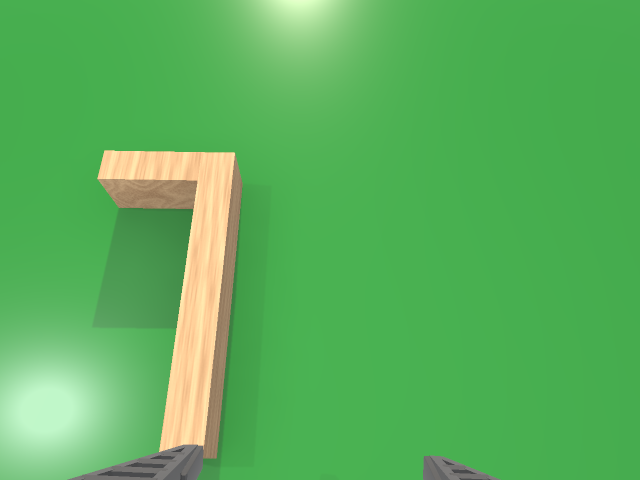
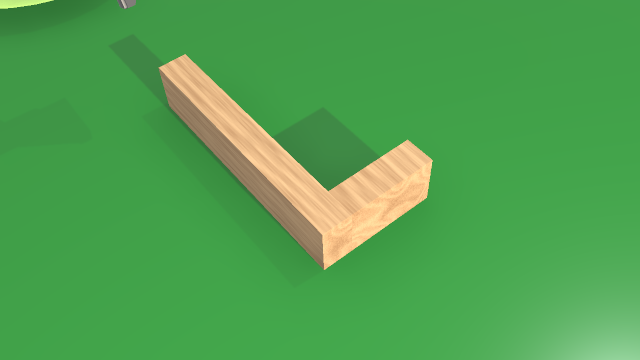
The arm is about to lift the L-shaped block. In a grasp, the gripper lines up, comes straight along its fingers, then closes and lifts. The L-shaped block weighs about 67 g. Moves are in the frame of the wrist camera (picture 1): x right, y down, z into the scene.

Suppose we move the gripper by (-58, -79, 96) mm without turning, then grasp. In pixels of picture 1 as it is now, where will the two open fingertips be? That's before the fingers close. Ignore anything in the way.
(137, 221) and (271, 227)

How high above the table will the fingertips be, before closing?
23 mm

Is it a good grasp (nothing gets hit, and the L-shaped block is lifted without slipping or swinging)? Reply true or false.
true

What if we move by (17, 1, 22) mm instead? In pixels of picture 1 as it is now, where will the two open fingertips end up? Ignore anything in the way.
(265, 430) and (457, 439)

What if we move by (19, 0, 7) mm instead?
(266, 447) and (476, 456)

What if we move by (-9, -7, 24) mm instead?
(194, 409) and (384, 418)

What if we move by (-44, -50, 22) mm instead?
(97, 291) and (288, 299)

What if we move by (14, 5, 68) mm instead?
(268, 401) and (420, 408)
